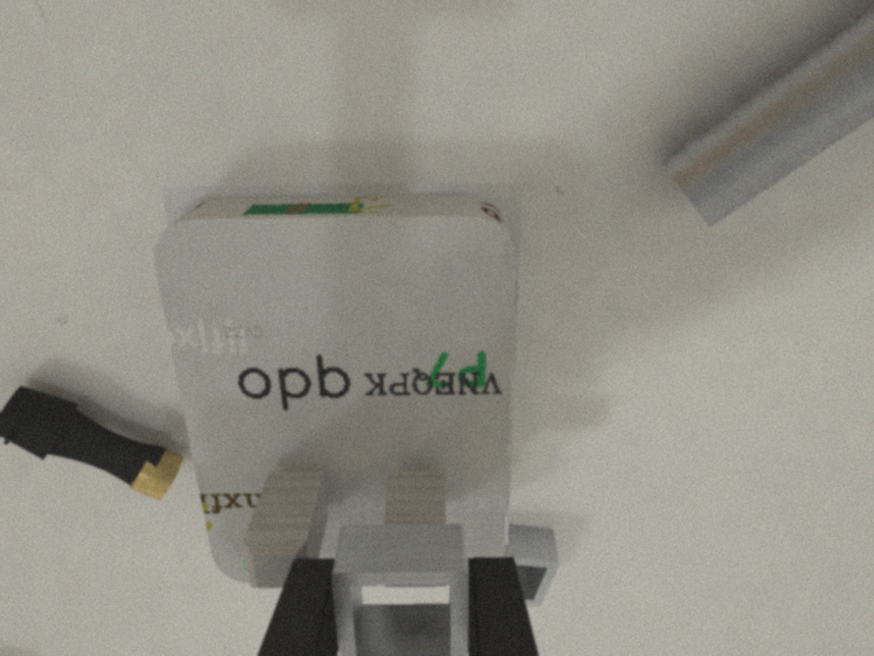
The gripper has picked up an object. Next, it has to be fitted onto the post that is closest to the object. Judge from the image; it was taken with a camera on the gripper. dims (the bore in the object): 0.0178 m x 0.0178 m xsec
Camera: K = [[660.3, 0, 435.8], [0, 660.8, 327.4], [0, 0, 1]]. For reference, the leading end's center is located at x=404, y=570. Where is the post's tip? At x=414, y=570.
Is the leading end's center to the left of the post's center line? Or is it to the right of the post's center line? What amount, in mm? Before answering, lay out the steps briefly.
Leading end at x=404, y=570, post at x=414, y=570
Gap along the axis ≈ 0.2 mm
Pushed straight on, it lands at x=404, y=570
Its miss has a component of 9.7 px to the left
Scale that way ≈ 4.99 px/mm
Offset = 9.7 / 4.99 = 1.9 mm
Answer: 1.9 mm left
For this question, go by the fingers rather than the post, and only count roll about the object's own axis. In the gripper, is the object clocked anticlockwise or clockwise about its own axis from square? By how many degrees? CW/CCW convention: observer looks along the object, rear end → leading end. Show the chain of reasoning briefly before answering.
Across its leading end, its midline runs from x=344, y=571 to x=465, y=570
Square in the fingers, that would run from x=344, y=571 to x=465, y=570
So it's rolled about 0°
Answer: 0°
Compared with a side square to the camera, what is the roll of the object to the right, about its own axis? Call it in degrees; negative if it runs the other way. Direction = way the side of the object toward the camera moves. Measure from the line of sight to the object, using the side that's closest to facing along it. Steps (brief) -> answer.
Across its leading end, its midline runs from x=344, y=571 to x=465, y=570
Square to the camera, that would run from x=344, y=568 to x=465, y=573
So it's rolled about 4° to the left
Answer: -4
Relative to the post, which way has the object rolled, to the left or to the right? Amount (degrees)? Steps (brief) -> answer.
Across its leading end, its midline runs from x=344, y=571 to x=465, y=570
Matched to the post, that would run from x=344, y=571 to x=465, y=570
So it's rolled about 0°
Answer: 0°
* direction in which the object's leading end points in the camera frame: [0.00, -0.41, 0.91]
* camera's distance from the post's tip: 14.1 cm
